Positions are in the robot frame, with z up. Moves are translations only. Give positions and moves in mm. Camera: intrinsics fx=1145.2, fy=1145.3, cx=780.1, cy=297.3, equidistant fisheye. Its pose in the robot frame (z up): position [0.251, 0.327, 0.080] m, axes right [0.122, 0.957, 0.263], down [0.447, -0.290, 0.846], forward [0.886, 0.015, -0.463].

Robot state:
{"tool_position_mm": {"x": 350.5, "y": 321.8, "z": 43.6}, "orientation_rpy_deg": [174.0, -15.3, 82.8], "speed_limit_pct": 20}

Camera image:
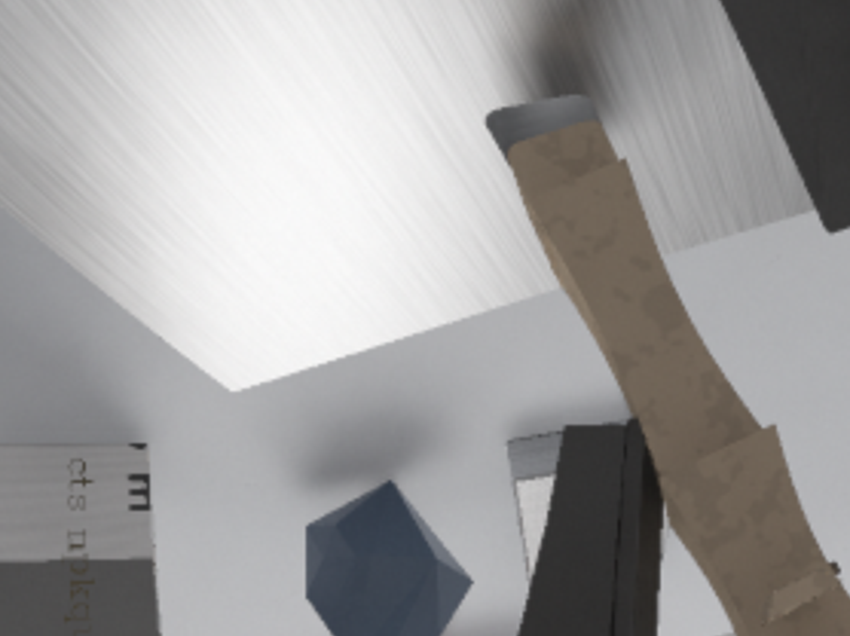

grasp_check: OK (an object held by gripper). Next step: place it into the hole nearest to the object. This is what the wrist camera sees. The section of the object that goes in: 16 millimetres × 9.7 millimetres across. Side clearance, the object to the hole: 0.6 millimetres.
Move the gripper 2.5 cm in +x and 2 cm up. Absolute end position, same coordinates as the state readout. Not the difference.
{"x": 375.5, "y": 321.8, "z": 63.6}
